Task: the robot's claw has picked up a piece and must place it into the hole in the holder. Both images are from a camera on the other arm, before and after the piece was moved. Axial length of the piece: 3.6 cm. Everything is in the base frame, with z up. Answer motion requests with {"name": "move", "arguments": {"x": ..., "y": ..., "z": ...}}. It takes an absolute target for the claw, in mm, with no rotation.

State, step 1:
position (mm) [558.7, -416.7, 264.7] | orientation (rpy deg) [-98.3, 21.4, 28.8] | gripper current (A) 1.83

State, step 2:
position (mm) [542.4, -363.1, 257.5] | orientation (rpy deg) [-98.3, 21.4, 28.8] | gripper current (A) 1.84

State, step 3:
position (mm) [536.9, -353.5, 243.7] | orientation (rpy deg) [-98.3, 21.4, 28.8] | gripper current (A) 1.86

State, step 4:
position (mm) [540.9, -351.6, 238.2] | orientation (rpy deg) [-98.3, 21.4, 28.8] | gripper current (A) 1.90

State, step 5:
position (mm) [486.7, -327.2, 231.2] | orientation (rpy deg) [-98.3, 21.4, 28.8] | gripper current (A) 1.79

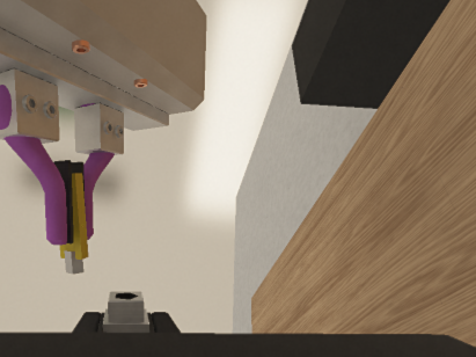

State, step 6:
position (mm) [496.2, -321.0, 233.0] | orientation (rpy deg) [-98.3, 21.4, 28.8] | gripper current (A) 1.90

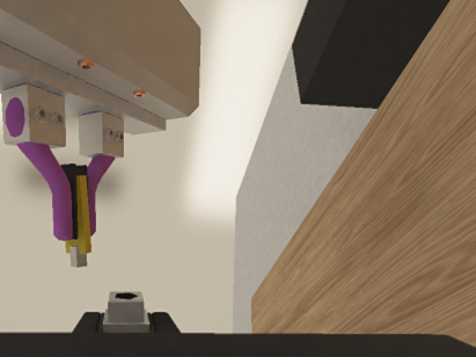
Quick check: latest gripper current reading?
1.90 A

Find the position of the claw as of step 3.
[536.9, -353.5, 243.7]
